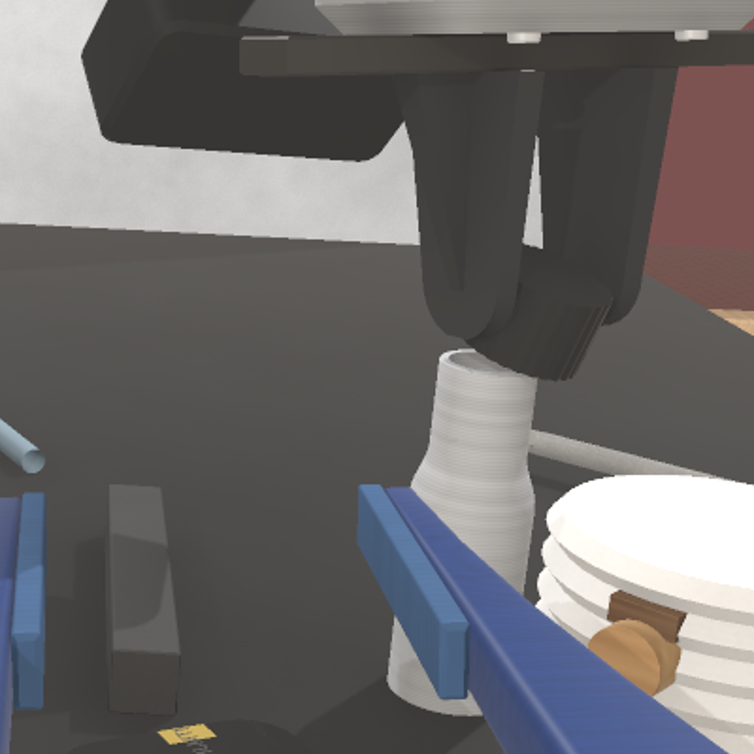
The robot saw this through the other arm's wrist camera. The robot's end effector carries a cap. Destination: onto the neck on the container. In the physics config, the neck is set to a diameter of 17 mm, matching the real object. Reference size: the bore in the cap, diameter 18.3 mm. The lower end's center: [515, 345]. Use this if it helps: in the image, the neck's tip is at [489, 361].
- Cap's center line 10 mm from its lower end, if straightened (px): [522, 289]
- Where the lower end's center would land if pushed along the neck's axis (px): [512, 366]
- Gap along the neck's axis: 0.0037 m
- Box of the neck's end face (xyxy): [439, 349, 538, 375]
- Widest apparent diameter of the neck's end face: 99 px
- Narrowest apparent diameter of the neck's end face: 23 px
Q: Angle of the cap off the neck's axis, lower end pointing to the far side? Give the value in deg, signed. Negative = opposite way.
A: 9
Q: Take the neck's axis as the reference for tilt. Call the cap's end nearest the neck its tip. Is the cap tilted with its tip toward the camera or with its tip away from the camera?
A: It's tilted 9° with its tip away from the camera.
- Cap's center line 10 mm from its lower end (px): [539, 296]
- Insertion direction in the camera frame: [-0.06, 0.97, 0.25]
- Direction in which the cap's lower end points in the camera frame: [-0.28, 0.85, 0.45]
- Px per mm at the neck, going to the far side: 1.4
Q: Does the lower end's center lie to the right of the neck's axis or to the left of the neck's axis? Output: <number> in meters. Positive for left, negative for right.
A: -0.0040
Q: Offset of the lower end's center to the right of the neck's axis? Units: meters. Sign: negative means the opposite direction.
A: 0.0040
